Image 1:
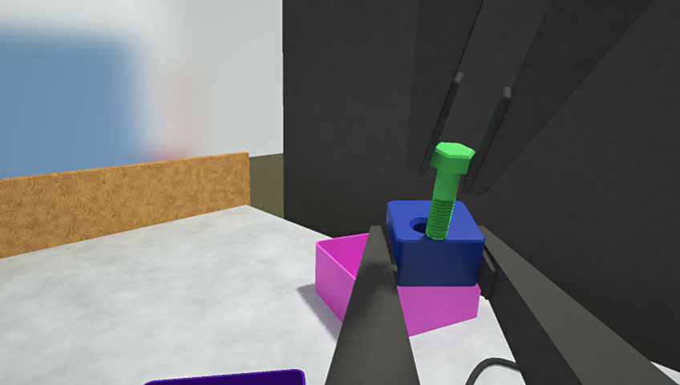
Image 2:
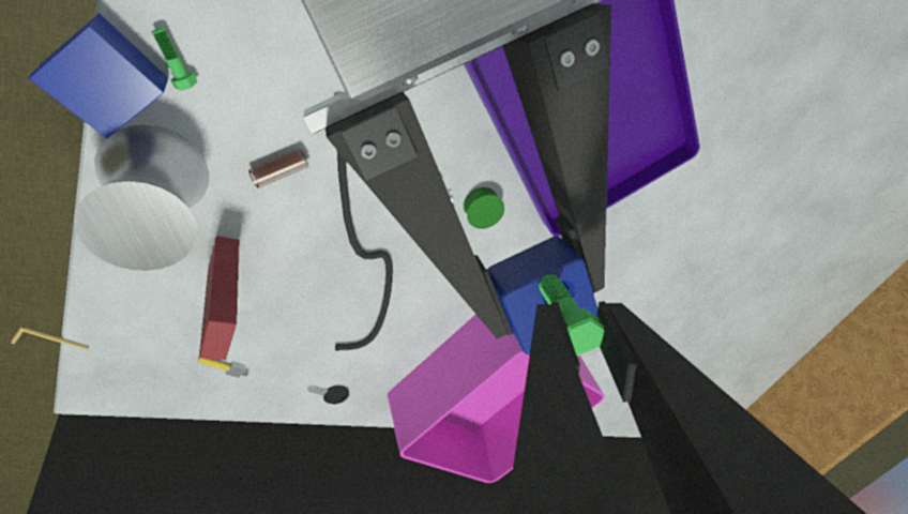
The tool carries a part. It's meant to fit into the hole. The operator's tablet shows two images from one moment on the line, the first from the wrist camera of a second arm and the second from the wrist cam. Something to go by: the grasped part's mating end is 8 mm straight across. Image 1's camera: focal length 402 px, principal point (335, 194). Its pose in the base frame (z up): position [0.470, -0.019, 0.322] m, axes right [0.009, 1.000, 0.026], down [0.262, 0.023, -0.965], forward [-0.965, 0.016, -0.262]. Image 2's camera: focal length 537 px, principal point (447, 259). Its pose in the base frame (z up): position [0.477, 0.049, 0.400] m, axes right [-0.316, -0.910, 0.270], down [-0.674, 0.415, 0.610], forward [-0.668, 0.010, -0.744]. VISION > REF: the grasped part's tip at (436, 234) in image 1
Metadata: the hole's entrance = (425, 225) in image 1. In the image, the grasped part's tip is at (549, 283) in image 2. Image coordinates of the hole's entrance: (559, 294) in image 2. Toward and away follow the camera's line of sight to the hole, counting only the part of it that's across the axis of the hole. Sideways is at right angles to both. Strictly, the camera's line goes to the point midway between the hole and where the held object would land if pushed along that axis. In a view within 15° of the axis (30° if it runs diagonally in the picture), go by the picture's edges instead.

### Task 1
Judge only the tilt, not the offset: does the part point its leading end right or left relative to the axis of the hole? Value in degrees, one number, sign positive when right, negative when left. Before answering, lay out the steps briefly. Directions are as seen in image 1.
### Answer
Leading end at (436, 234)
30 mm back along its center line: (452, 159)
If it were straight, that would be at (446, 158)
The difference has a component of 6.1 px right
At about 3.08 px/mm, that's 6.1 / 3.08 = 2.0 mm
Its tail end leans asin(2.0 / 30) = 4° that way, so its leading end points left
Answer: -4

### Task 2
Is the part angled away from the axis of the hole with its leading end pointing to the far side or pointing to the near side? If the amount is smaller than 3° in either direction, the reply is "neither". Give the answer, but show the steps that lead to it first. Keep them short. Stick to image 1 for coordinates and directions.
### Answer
Leading end at (436, 234)
30 mm back along its center line: (452, 159)
If it were straight, that would be at (446, 158)
The difference has a component of 0.3 px to the near side
At about 1.06 px/mm, that's 0.3 / 1.06 = 0.3 mm
Its tail end leans asin(0.3 / 30) = 1° that way, so its leading end points to the far side
Answer: neither

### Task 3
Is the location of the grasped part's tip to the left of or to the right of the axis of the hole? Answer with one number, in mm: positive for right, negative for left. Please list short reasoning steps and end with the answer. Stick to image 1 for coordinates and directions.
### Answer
Leading end at (436, 234), hole at (425, 225)
Gap along the axis ≈ 0.4 mm
Pushed straight in, it lands at (435, 235)
Its miss has a component of 11.2 px right
Scale that way ≈ 2.72 px/mm
Offset = 11.2 / 2.72 = 4.1 mm
Answer: 4.1

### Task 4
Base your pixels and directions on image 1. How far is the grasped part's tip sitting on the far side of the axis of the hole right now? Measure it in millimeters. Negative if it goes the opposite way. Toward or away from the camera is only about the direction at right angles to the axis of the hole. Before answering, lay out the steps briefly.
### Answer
Image 1: leading end at (436, 234), hole at (425, 225)
Image 2: leading end at (549, 283), hole at (559, 294)
Let g be the gap along the axis, d the offset away from image 1's camera, and s the offset to the right in image 1
s ≈ 4.1 mm
In image 1 it looks -2.8 mm out along the axis: 0.87 g + 0.5 d - 0.01 s = -2.8
In image 2 it looks -0.3 mm across the axis (right is positive): -0.52 d - 0.86 s = -0.3
Solving: g = 0.4 mm, d = -6.2 mm
Answer: -6.2
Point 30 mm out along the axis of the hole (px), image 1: (434, 152)
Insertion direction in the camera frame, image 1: [0.00, 0.89, 0.45]
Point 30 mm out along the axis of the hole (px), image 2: (597, 342)
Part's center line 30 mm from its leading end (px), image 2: (580, 331)
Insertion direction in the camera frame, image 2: [-0.23, -0.45, 0.86]
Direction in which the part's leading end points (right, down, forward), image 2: [-0.16, -0.46, 0.87]
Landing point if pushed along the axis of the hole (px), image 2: (548, 282)
